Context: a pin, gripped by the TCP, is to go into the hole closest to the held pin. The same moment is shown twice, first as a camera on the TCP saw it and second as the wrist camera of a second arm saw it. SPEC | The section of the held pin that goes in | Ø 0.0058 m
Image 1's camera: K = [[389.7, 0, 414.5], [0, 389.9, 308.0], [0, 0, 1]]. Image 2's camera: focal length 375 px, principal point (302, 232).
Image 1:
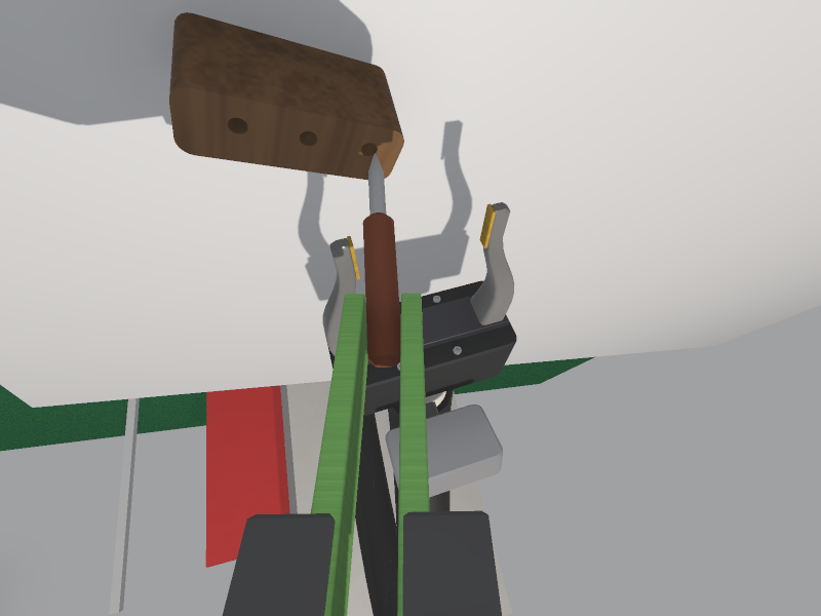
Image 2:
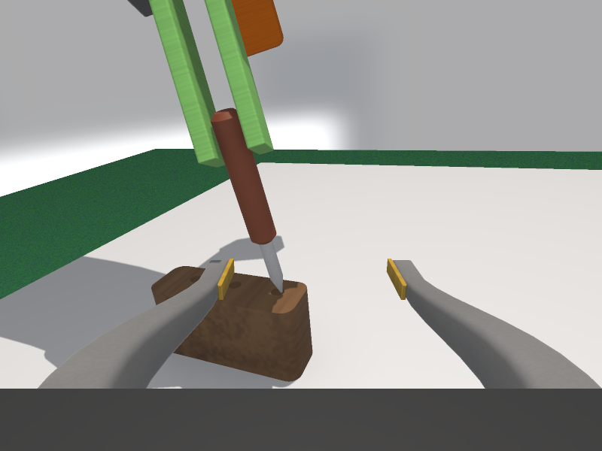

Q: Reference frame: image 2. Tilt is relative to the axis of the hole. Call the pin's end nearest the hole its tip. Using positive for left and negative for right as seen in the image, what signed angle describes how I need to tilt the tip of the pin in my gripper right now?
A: 9°
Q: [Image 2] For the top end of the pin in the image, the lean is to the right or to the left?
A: left
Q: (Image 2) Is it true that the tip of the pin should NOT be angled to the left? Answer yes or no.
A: no
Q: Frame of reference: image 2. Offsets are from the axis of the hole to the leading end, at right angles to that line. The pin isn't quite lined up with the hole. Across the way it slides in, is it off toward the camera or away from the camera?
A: toward
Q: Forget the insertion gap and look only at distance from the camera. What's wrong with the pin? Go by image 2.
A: Too close to the camera.
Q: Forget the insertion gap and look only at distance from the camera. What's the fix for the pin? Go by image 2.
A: Move it away from the camera.
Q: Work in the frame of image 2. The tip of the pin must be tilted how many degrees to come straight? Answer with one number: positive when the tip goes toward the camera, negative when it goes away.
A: +5°
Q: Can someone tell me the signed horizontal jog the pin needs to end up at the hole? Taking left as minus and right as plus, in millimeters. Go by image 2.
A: -2 mm
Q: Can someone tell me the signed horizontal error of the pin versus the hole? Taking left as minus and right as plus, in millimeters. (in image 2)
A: +2 mm
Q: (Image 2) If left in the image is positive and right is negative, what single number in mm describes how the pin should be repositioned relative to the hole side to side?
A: +2 mm
